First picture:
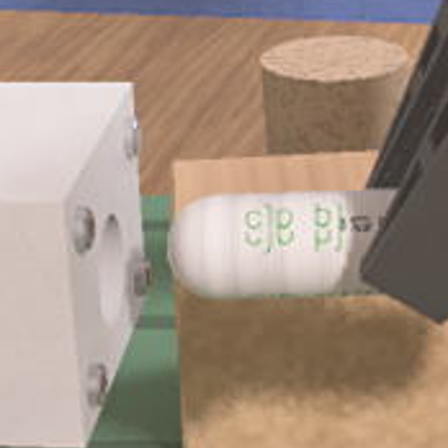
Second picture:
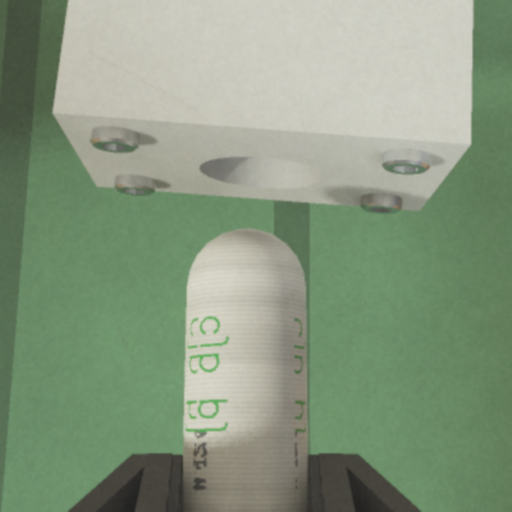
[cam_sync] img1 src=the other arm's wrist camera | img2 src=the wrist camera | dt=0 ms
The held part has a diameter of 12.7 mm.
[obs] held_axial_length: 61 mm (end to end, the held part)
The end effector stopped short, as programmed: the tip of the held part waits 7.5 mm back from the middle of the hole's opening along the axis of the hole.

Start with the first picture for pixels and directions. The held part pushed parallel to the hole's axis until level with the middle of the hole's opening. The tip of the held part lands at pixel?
(107, 247)
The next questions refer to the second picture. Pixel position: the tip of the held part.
(246, 230)
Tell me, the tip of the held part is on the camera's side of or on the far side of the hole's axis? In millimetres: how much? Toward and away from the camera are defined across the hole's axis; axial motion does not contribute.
3.7 mm to the camera's side
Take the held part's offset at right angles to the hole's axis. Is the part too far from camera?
No
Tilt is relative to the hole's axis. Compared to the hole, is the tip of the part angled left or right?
Left.
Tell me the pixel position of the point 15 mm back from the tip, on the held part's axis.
(246, 372)
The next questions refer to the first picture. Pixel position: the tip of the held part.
(168, 248)
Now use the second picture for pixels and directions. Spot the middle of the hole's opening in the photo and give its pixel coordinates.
(261, 173)
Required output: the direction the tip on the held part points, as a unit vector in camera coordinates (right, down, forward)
[0.00, -0.95, 0.30]
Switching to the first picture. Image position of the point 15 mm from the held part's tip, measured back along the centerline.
(291, 245)
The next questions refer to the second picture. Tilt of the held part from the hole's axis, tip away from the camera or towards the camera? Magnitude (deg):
1 degree away
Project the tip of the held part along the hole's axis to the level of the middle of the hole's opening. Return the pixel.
(252, 164)
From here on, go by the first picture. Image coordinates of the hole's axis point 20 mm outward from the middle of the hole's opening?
(272, 274)
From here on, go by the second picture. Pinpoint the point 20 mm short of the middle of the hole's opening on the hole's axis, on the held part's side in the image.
(247, 351)
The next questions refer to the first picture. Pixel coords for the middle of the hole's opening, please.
(111, 271)
